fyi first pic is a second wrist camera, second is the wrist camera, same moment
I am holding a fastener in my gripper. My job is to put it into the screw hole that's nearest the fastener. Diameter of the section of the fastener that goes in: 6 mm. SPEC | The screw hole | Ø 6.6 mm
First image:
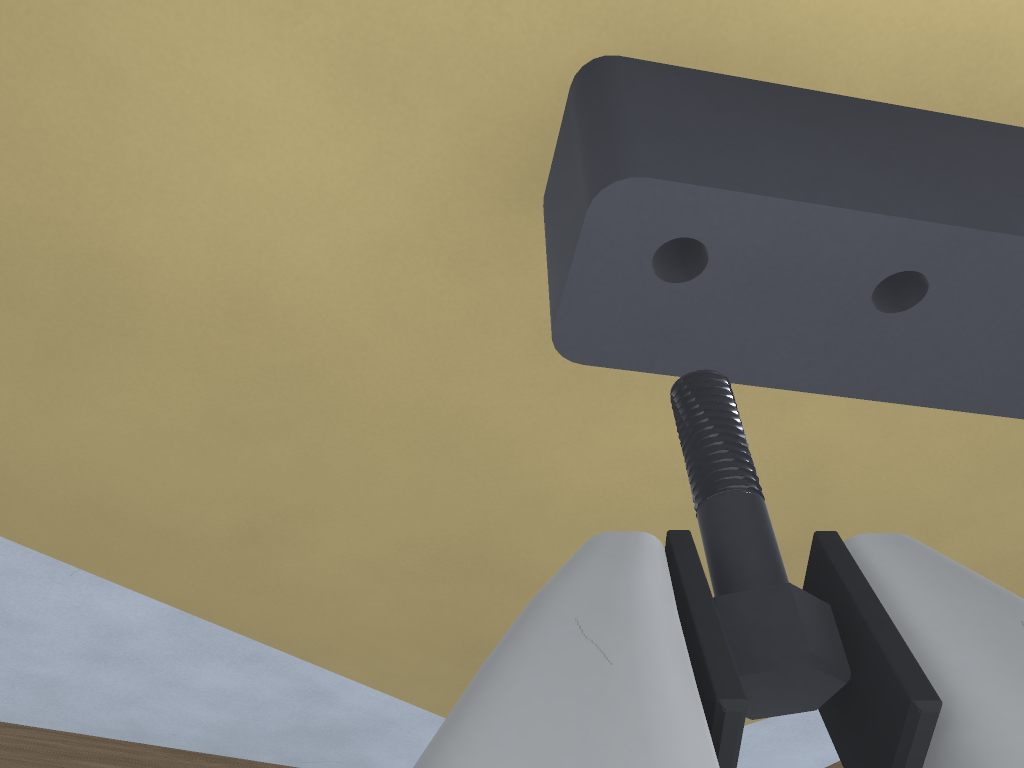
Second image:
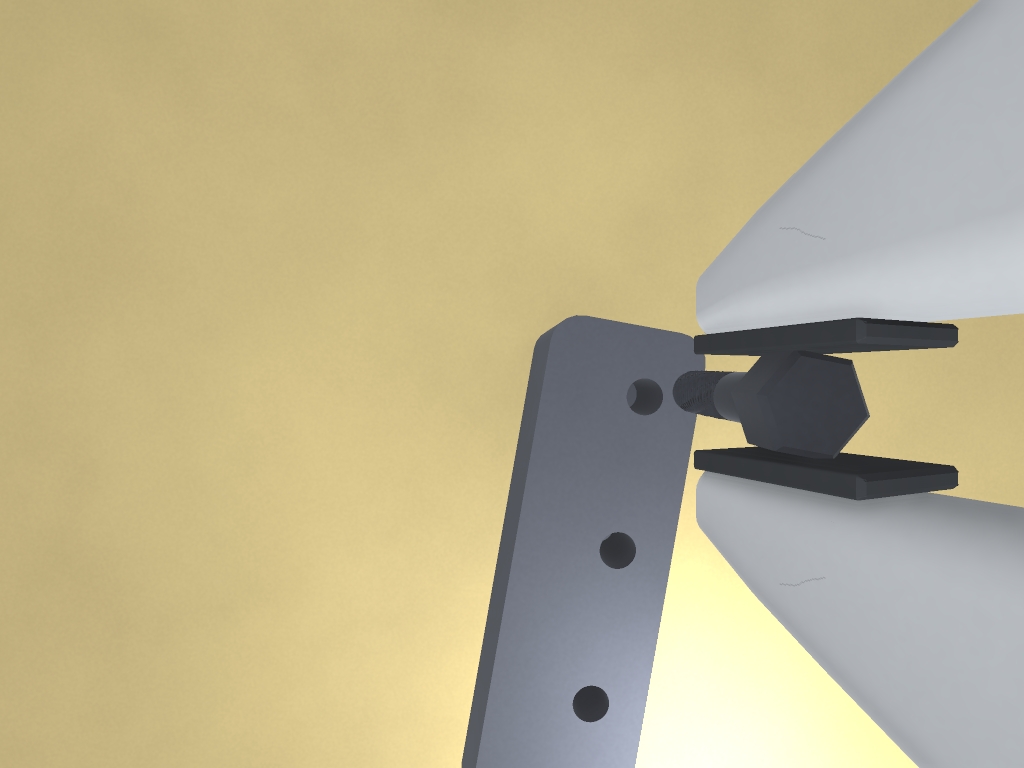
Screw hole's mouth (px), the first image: [680, 260]
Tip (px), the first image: [699, 389]
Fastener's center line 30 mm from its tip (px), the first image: [777, 691]
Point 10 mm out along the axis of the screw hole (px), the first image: [694, 317]
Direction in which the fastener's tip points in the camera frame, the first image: [-0.02, -0.72, 0.70]
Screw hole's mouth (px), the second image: [644, 396]
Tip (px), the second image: [692, 391]
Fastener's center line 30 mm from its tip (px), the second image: [816, 405]
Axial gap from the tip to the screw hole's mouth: 21.3 mm
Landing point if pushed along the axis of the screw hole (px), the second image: [647, 388]
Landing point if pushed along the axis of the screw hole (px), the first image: [667, 257]
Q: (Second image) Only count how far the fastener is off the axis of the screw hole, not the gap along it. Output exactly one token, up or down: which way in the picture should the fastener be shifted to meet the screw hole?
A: down
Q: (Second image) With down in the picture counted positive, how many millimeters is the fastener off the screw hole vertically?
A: -1.5 mm
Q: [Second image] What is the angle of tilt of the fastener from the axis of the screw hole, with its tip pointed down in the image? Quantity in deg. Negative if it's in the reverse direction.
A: -1
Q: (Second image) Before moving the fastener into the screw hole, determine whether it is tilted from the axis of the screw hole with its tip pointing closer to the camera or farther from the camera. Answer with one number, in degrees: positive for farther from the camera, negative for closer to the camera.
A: 0
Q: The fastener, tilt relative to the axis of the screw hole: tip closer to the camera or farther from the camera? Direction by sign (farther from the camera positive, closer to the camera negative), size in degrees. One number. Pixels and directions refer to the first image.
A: 0
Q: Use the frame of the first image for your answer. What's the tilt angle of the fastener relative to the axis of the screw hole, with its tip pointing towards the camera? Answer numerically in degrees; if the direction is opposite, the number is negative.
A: 0
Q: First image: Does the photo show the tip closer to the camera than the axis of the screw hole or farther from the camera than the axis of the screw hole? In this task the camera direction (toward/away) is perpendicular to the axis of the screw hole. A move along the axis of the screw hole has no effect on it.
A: Closer
